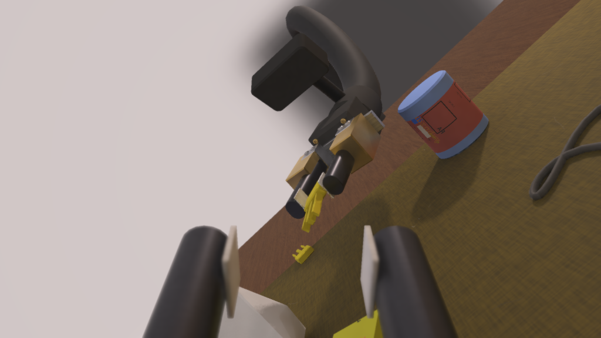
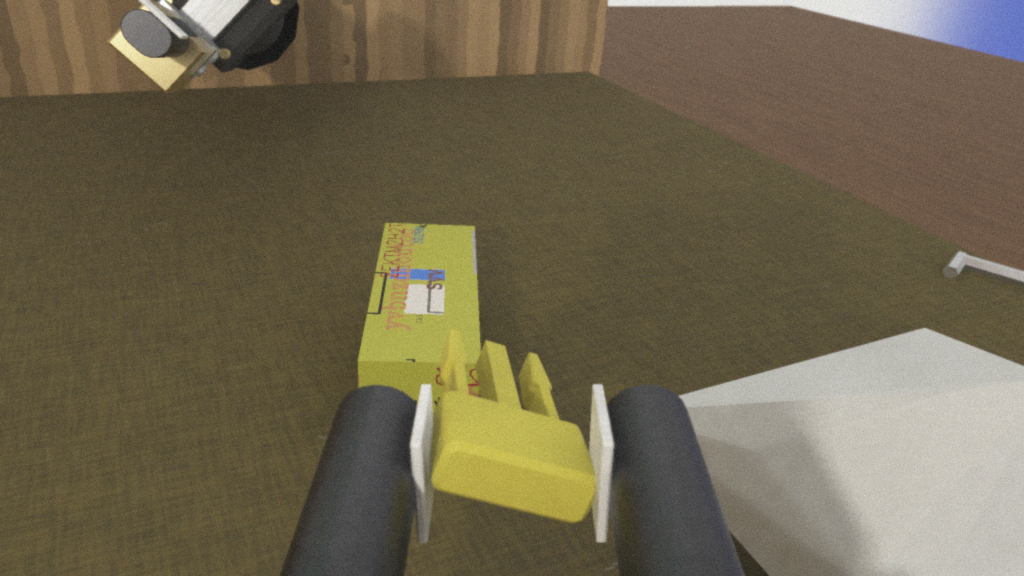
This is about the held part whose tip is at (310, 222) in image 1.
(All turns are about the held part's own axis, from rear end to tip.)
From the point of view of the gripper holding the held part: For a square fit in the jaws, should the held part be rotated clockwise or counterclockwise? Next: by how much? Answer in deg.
counterclockwise, 21.1 degrees

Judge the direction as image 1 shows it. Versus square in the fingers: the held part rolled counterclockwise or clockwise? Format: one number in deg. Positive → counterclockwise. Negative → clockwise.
21.1

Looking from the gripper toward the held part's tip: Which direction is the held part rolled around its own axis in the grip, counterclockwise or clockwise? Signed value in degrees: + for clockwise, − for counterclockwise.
21.1

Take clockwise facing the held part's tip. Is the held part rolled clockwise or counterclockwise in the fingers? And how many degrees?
counterclockwise, 21.1 degrees
